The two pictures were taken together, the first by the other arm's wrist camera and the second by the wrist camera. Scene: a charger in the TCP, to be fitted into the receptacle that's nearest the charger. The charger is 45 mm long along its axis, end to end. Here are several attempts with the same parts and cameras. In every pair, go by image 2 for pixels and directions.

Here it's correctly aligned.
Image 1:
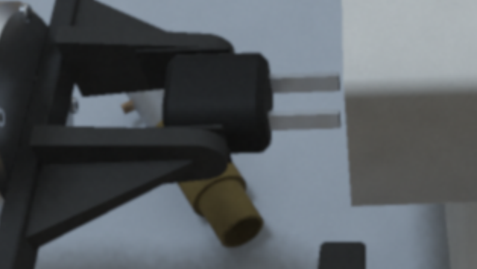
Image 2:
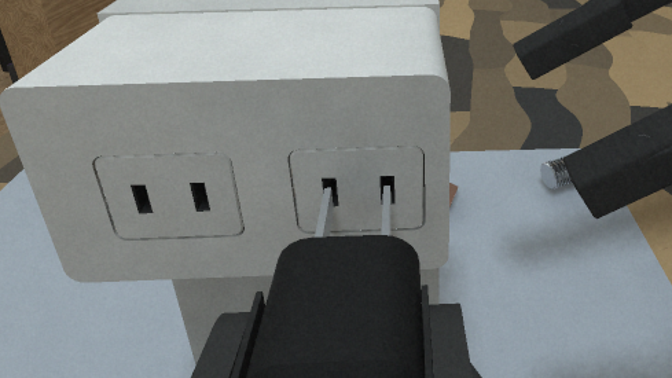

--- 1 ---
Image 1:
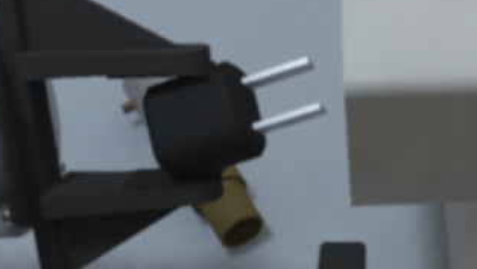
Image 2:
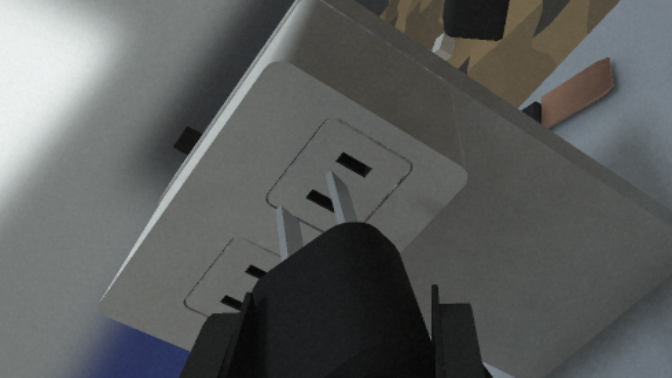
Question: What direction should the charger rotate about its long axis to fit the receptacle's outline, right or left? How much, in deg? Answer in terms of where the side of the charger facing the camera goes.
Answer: 22.8° left
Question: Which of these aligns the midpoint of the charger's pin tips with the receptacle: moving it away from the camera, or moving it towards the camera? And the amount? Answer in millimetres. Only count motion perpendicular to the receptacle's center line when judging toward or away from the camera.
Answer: 2 mm away
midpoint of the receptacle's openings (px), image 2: [338, 183]
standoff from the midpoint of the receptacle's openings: 7 mm
